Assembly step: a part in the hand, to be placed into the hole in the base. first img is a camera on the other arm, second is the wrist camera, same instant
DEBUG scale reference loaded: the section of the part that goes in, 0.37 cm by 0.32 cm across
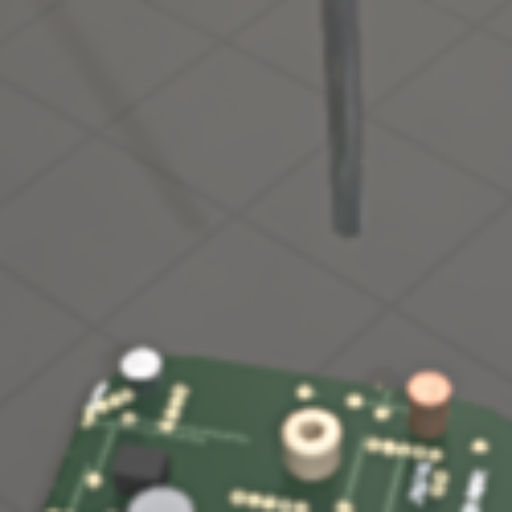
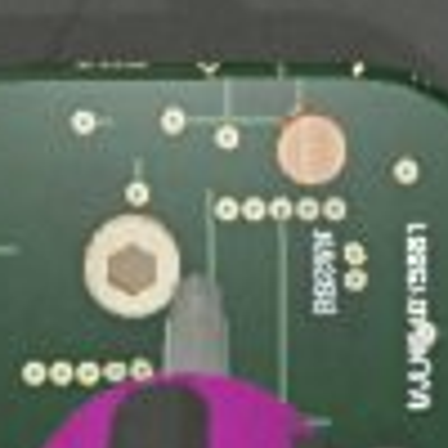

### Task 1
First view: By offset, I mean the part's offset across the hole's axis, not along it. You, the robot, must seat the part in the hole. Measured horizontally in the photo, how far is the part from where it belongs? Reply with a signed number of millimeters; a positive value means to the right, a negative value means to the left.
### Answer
+5.0 mm
